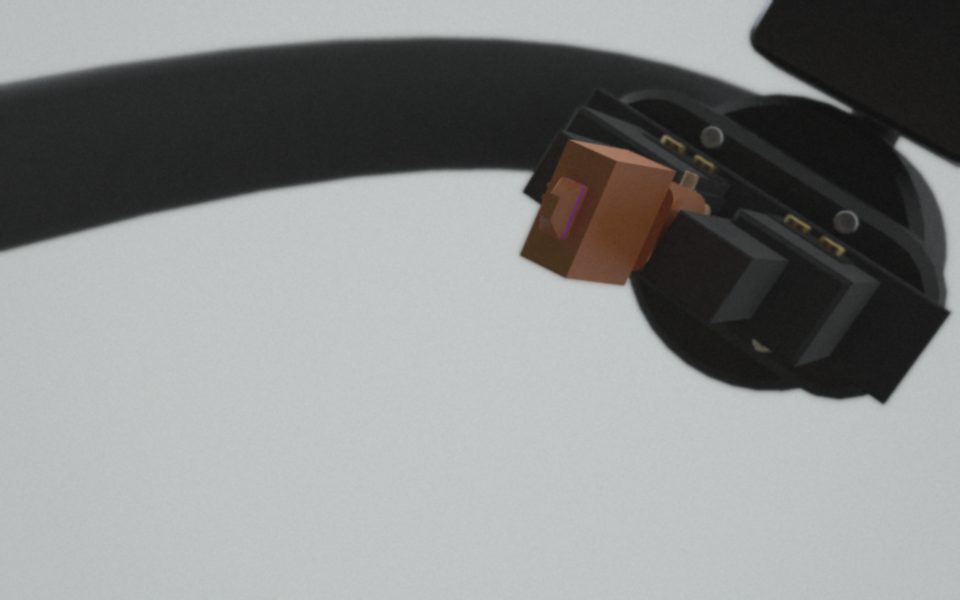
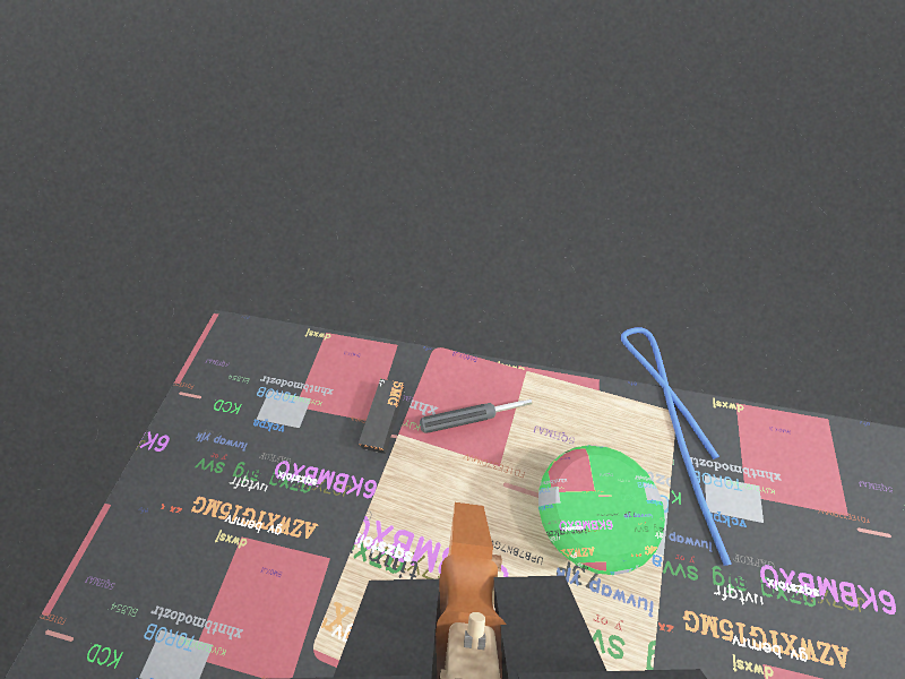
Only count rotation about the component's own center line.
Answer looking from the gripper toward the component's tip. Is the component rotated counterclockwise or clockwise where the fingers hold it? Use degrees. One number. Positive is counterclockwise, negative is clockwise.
-9
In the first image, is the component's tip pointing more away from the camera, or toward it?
Toward
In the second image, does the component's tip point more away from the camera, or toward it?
Away
